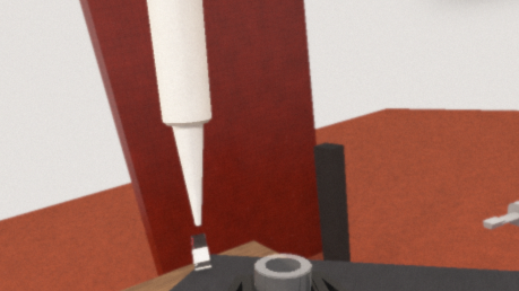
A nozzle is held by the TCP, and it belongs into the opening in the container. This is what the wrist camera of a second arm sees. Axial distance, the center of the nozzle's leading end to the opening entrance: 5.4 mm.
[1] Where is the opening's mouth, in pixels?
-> (282, 264)
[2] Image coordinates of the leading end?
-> (198, 224)
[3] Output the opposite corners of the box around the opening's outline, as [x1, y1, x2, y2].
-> [264, 257, 301, 272]
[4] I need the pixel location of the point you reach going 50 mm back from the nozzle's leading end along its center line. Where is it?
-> (180, 51)
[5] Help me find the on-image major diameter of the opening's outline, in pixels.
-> 36 px
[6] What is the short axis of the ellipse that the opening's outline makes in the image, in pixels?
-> 15 px
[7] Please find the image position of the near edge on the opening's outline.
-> (284, 272)
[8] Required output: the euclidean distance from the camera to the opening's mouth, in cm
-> 12.9 cm
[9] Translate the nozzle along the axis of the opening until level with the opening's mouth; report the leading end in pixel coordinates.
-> (199, 239)
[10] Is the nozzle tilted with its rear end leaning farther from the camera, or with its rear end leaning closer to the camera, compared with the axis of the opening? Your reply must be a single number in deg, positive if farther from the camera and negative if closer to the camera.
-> 0
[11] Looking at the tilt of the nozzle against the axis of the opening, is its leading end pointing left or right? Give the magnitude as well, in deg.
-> right, 1°
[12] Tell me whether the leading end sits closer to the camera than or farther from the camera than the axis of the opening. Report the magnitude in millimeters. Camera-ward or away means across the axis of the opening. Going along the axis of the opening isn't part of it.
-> farther, 22.7 mm
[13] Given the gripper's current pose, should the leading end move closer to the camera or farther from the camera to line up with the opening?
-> closer
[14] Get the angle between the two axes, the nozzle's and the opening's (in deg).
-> 1°
